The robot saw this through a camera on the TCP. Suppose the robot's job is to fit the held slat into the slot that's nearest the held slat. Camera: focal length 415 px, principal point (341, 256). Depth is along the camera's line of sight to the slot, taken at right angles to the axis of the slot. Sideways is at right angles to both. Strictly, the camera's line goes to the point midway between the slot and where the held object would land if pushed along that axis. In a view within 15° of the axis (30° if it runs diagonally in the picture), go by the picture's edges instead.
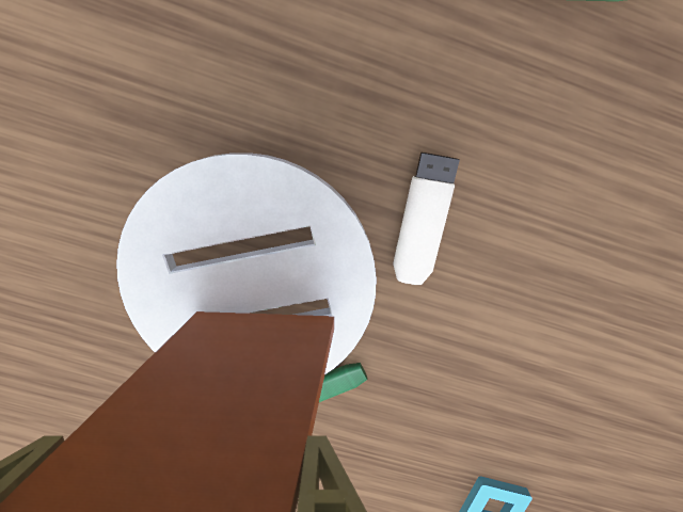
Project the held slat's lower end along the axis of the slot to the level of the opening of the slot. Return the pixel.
(266, 316)
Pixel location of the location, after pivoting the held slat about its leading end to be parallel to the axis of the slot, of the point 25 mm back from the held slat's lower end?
(249, 361)
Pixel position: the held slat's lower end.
(265, 319)
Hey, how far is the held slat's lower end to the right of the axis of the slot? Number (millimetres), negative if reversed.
1.8
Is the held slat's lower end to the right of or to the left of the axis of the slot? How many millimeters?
1.8 mm right
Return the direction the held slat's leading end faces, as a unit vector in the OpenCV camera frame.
[0.08, -0.27, 0.96]
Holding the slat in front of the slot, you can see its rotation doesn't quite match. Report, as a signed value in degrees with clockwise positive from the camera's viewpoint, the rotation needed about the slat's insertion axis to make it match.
-12 degrees
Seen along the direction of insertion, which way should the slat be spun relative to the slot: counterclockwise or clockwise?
It should be spun counterclockwise.
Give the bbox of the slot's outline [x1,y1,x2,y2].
[188, 299, 330, 339]
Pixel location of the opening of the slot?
(259, 319)
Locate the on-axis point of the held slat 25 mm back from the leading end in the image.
(242, 357)
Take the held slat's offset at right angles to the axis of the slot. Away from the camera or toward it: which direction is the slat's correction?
Away from the camera.
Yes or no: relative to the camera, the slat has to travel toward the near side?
No
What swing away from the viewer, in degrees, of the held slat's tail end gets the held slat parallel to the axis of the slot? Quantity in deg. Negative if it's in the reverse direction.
1
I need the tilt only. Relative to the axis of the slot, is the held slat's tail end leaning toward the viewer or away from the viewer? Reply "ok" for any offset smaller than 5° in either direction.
ok
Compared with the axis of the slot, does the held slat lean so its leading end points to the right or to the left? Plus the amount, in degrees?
5° right
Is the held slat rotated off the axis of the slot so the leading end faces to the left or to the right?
right
